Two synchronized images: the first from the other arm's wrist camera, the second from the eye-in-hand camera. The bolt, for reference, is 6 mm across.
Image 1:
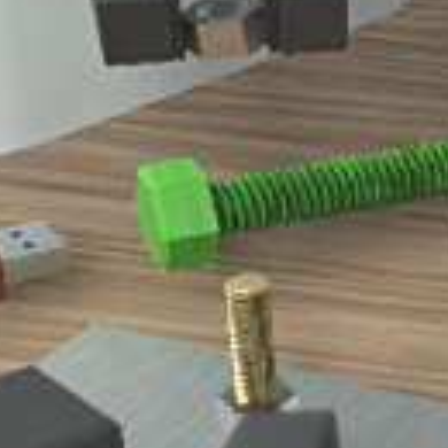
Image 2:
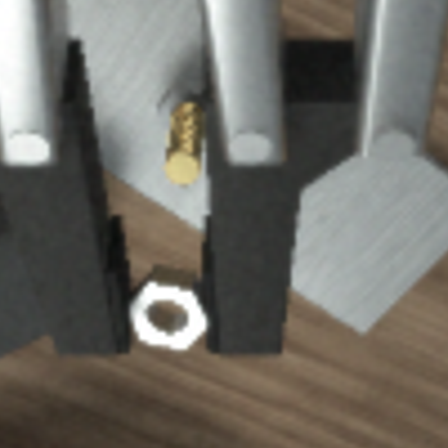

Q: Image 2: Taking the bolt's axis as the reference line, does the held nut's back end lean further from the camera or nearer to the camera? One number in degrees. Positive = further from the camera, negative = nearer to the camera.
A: 2
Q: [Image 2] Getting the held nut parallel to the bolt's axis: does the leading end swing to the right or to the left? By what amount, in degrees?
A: 6° left
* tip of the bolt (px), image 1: (246, 282)
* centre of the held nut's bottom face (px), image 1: (229, 46)
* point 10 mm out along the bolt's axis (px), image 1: (240, 215)
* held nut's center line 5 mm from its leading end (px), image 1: (221, 9)
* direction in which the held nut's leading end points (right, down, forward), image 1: [0.08, 0.83, 0.55]
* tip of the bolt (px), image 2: (182, 169)
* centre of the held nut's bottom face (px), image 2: (173, 295)
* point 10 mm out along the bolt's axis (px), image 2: (179, 201)
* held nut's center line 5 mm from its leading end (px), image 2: (167, 316)
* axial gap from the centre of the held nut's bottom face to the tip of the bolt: 33.9 mm
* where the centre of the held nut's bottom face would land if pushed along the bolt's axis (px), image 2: (186, 174)
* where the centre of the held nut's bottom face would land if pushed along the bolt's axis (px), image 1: (251, 284)
